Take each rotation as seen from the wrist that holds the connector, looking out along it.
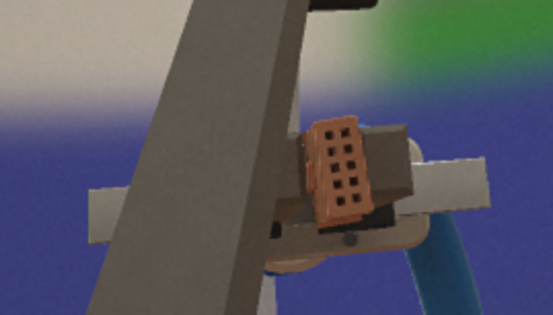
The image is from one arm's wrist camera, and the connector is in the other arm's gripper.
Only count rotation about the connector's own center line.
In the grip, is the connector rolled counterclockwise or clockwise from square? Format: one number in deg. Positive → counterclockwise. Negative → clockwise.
-5
